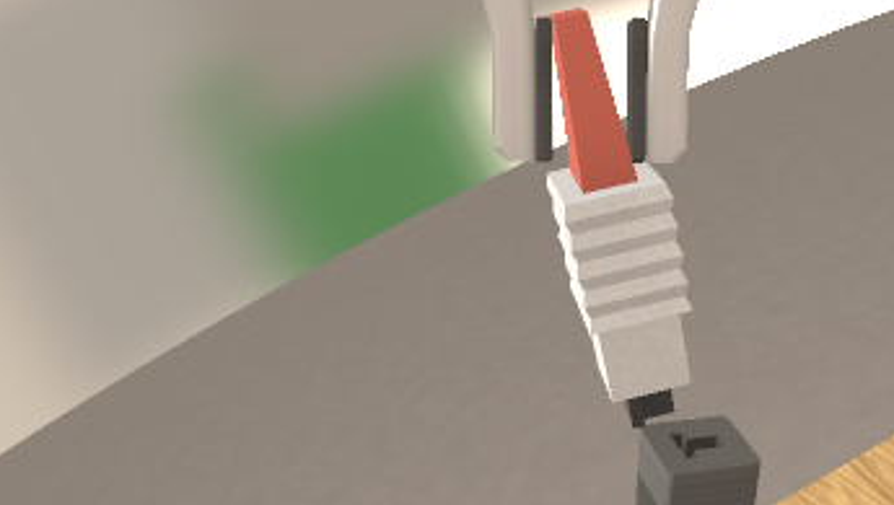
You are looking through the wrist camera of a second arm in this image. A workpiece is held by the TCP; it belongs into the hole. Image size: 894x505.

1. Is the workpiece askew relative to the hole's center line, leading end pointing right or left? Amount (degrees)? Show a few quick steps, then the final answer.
Leading end at (650, 412)
50 mm back along its center line: (590, 115)
If it were straight, that would be at (664, 106)
The difference has a component of 73.1 px left
At about 7.1 px/mm, that's 73.1 / 7.1 = 10.3 mm
Its tail end leans asin(10.3 / 50) = 12° that way, so its leading end points right
Answer: 12 degrees right

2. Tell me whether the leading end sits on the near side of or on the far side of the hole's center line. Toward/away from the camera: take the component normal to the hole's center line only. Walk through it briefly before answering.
Leading end at (650, 412), hole at (699, 443)
Gap along the axis ≈ 2.8 mm
Pushed straight in, it lands at (649, 427)
Its miss has a component of 12.0 px to the far side
Scale that way ≈ 3.06 px/mm
Offset = 12.0 / 3.06 = 3.9 mm
Answer: far side

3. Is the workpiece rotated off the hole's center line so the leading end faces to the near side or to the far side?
far side

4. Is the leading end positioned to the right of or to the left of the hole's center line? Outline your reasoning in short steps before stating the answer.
Leading end at (650, 412), hole at (699, 443)
Gap along the axis ≈ 2.8 mm
Pushed straight in, it lands at (649, 427)
Its miss has a component of 50.4 px left
Scale that way ≈ 6.14 px/mm
Offset = 50.4 / 6.14 = 8.2 mm
Answer: left
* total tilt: 12 degrees
